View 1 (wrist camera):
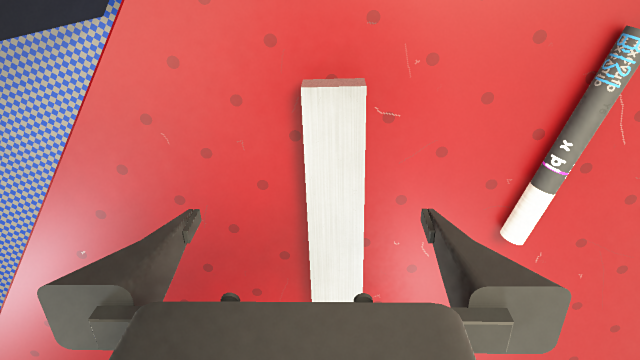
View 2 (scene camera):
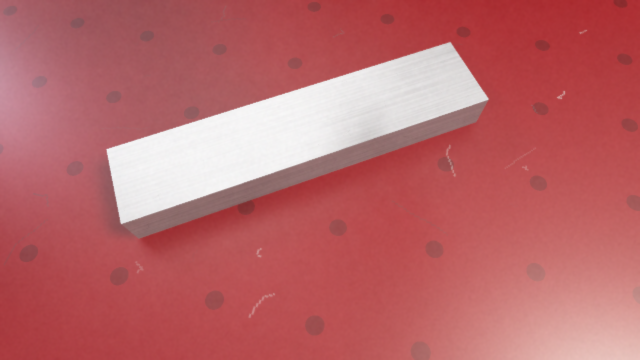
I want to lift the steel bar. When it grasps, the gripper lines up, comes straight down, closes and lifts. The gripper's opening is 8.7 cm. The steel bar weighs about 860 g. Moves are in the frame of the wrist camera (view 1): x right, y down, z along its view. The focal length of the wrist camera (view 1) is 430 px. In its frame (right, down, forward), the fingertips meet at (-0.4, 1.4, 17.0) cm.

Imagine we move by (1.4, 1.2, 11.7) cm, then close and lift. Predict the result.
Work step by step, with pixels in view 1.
Open fingertips: (269, 218) and (400, 218)
Their height above the table: 1.0 cm
Way in: clear.
The fingers overlap it by 0.9 cm from their tips.
Width at the pads: 3.5 cm
Once gripped, the pads press on it head-on.
Weight: about 860 g
Center of mass: (335, 207), 0.8 cm horizontally from the middle of where it's gripped
The pads can hold that.
Answer: It's held firmly, and lifts cleanly.
